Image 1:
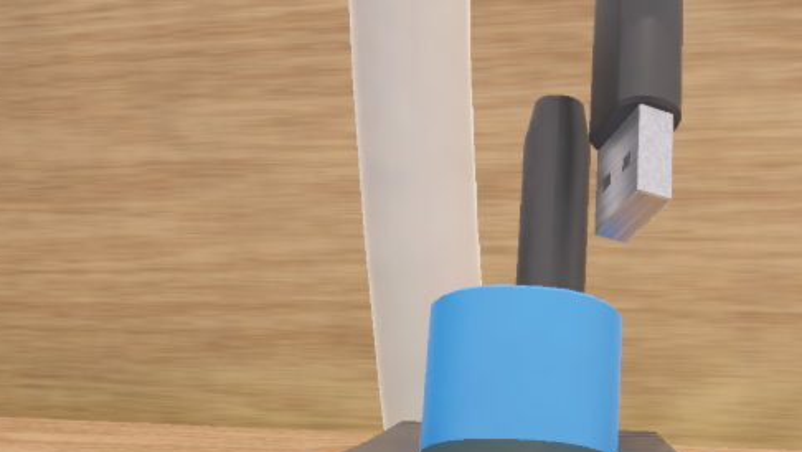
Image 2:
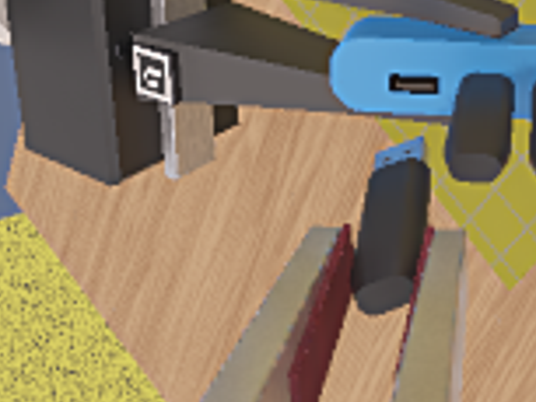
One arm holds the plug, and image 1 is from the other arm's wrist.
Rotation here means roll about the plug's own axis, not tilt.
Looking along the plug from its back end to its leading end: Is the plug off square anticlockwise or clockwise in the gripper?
Anticlockwise
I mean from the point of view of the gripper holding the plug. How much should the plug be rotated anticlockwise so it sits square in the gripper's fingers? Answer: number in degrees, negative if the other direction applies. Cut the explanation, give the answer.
-21
